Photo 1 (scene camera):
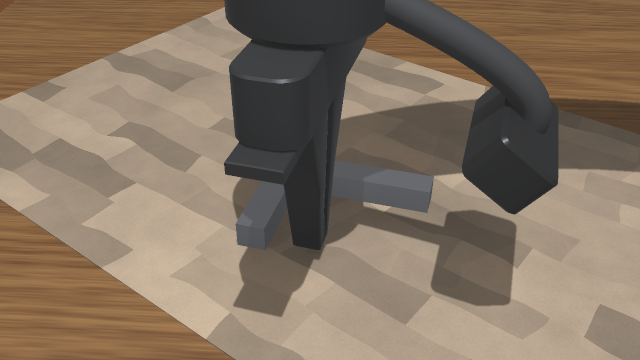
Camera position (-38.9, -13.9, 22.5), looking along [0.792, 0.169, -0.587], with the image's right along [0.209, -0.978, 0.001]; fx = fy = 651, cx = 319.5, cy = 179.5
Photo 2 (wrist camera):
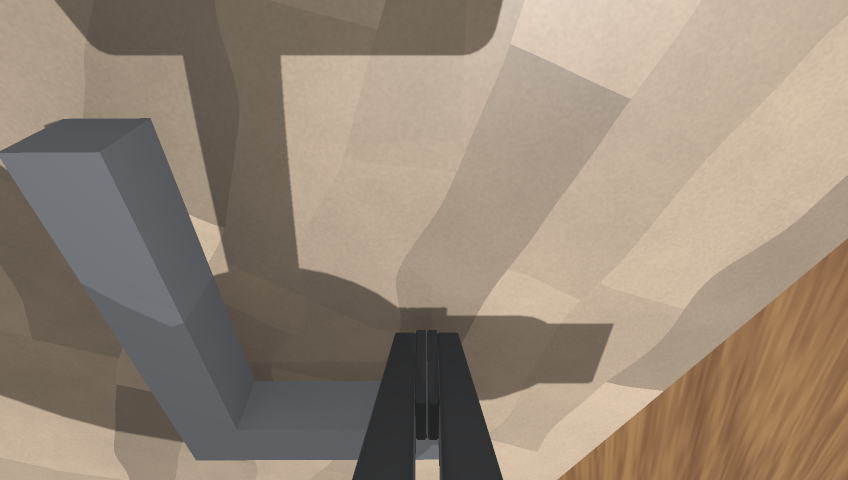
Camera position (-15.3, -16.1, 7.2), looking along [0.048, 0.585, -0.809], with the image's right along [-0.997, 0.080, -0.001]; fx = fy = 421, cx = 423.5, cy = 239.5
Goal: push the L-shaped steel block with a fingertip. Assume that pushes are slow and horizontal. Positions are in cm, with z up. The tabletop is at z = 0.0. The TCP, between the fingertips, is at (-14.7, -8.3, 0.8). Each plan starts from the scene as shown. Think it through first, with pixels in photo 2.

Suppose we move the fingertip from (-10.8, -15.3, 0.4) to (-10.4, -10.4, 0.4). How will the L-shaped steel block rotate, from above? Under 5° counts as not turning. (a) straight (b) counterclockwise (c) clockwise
Center of mass: (251, 366)
Path: (123, 31) to (221, 282)
Looking along the push, its line passes 0.1 cm right of the center of mass.
That leaves almost no lever to turn it.
Answer: a

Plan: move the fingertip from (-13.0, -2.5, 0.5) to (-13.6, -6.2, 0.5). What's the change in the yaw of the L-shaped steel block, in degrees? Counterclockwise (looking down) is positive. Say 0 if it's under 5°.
Center of mass: (251, 366)
Path: (386, 464) to (390, 395)
Looking along the push, its line passes 3.4 cm right of the center of mass.
Pushing on the right turns it counterclockwise.
Answer: 18

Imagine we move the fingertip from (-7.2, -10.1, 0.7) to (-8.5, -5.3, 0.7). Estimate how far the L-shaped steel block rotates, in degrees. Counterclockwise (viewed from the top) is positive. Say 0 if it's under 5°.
Center of mass: (251, 366)
Path: (75, 312) to (214, 429)
Looking along the push, its line passes 2.5 cm right of the center of mass.
Pushing on the right turns it counterclockwise.
Answer: 7
